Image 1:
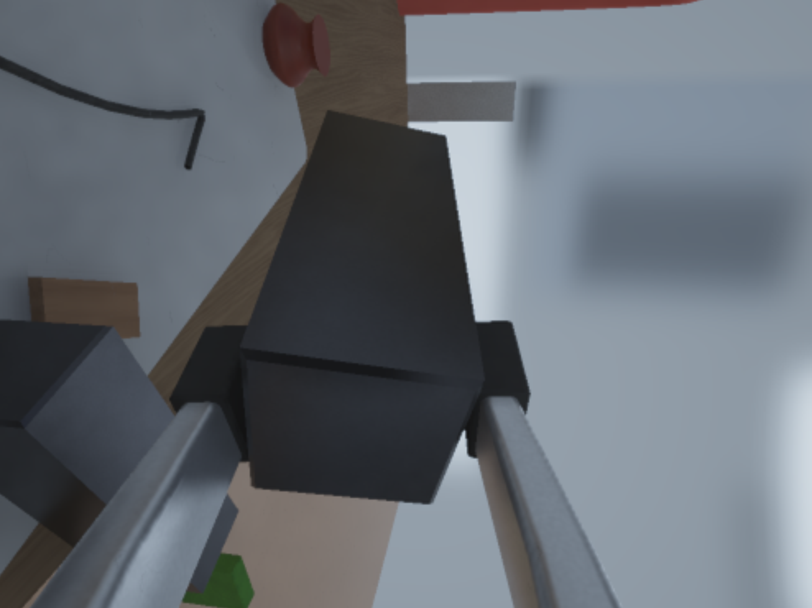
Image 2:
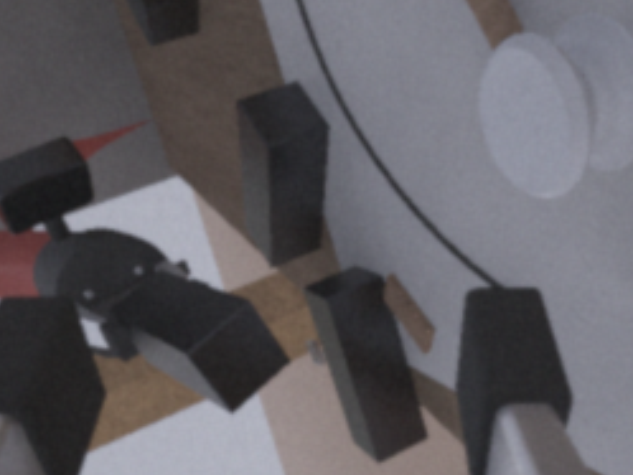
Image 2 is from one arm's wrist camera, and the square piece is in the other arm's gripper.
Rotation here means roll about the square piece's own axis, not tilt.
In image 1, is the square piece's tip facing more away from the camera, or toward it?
away

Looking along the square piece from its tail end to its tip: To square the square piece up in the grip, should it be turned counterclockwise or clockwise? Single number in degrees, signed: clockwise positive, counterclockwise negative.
-12.2

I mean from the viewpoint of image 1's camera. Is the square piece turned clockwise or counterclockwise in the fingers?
clockwise

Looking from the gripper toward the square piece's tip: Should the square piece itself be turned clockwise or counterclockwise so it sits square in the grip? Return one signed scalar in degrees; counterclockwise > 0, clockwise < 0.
12.2
